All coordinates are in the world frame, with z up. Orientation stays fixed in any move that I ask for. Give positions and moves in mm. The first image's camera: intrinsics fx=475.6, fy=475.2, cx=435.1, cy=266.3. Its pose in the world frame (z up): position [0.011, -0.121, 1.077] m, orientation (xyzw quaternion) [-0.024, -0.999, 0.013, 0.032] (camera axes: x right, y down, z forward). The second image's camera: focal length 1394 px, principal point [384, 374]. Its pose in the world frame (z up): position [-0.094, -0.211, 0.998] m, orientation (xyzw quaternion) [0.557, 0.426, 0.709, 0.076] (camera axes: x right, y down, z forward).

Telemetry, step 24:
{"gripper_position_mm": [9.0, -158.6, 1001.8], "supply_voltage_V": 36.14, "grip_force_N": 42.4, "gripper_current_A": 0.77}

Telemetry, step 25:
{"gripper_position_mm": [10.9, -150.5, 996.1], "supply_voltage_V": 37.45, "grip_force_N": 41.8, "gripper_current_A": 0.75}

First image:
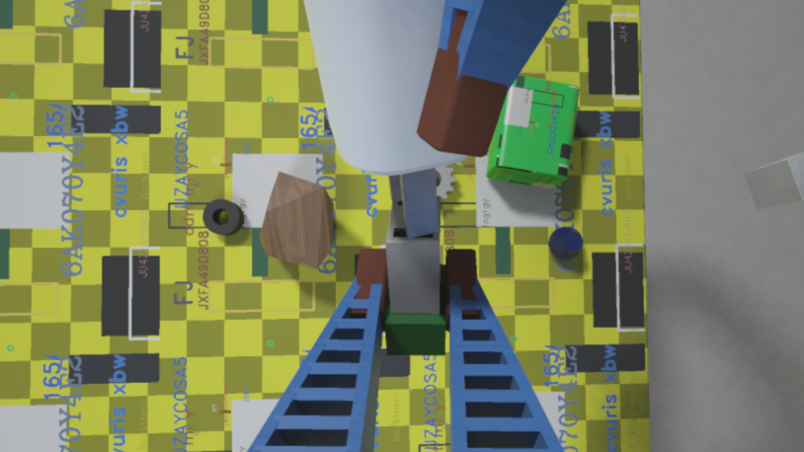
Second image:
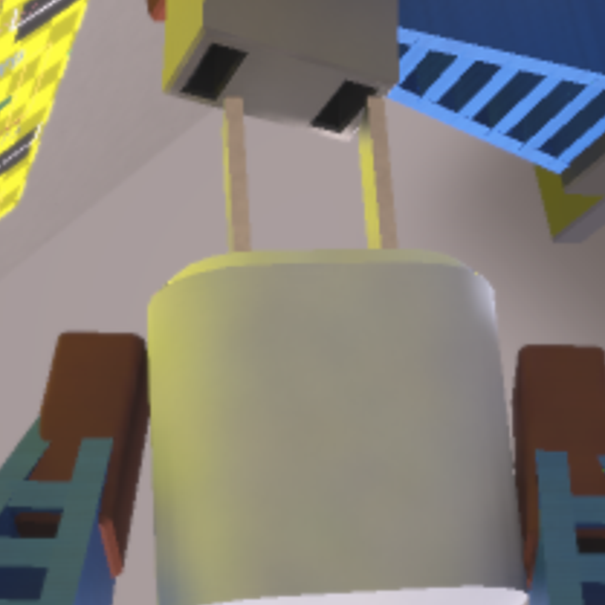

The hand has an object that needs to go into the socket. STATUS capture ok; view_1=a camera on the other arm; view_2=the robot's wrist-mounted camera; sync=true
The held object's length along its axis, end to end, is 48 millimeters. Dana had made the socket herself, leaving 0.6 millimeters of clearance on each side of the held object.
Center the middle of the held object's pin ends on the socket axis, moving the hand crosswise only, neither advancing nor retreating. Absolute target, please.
[10.6, -151.9, 994.4]
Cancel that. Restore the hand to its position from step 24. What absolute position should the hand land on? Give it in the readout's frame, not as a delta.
[9.0, -158.6, 1001.8]
